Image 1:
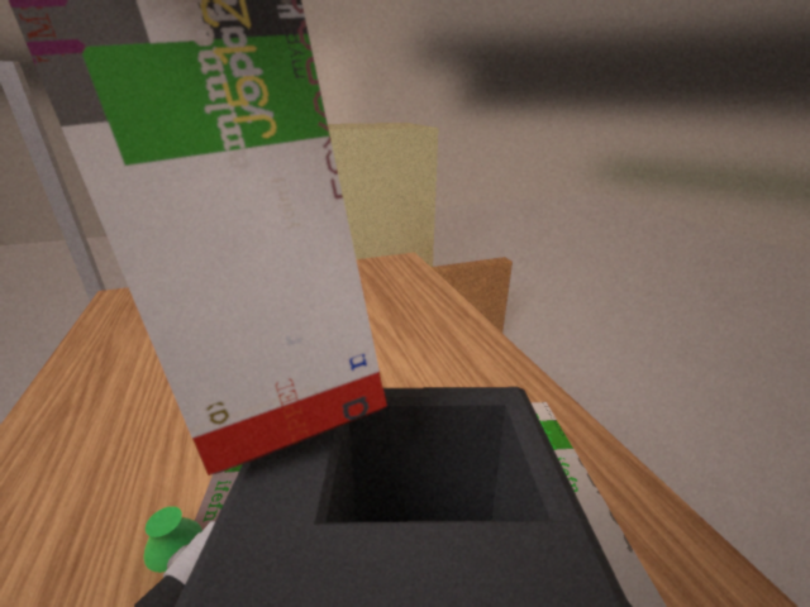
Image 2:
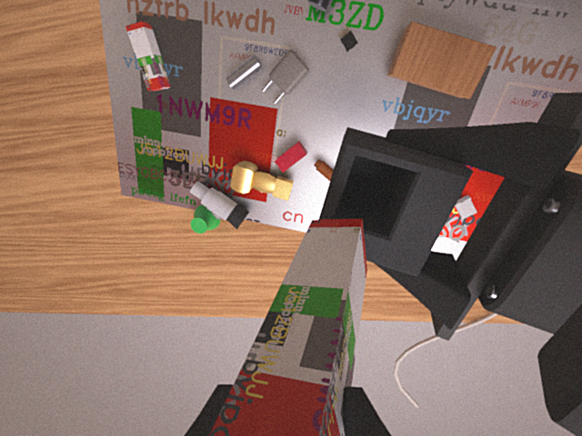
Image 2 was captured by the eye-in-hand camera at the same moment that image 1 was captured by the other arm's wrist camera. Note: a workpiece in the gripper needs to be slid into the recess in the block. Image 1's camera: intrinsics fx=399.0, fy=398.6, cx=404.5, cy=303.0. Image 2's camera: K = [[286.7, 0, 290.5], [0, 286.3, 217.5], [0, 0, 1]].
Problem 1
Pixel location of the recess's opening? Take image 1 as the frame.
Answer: (431, 447)
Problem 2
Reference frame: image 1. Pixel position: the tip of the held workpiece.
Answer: (294, 409)
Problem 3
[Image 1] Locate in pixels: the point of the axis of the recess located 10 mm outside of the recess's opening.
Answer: (433, 383)
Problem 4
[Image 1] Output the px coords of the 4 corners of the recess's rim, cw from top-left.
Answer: (347, 401), (506, 400), (551, 514), (324, 516)
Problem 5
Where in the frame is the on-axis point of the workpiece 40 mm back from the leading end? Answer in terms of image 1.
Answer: (198, 92)
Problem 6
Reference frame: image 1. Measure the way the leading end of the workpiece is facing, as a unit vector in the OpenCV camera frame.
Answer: [0.16, 0.93, 0.34]
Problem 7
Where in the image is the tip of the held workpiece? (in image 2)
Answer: (340, 243)
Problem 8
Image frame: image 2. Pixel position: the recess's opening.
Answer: (372, 198)
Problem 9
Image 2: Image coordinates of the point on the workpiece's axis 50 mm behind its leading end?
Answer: (302, 377)
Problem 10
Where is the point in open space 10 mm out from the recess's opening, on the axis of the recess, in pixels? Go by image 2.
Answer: (374, 209)
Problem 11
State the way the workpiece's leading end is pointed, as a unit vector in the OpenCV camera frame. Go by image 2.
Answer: [0.30, -0.51, 0.81]
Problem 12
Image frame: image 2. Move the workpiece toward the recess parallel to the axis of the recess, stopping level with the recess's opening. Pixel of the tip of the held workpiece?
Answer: (340, 240)
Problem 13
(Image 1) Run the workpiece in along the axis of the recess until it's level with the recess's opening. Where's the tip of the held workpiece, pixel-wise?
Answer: (296, 422)
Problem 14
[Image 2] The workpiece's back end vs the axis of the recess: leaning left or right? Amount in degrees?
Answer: Left, 5°
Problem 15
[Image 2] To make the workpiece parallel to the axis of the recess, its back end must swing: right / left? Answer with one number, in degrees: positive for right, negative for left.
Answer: 5
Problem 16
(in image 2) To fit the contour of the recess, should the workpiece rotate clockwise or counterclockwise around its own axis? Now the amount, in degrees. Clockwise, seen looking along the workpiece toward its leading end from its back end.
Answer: Clockwise, 23°
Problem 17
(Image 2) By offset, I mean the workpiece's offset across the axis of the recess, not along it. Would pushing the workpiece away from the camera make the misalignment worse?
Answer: Yes
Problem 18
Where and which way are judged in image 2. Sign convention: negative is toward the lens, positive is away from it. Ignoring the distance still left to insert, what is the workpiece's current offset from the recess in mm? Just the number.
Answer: 17
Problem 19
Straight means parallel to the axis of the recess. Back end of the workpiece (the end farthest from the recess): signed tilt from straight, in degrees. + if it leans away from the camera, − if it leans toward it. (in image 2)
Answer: 8°
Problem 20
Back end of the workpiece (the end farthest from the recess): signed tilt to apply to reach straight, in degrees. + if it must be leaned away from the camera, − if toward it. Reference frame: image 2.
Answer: -8°
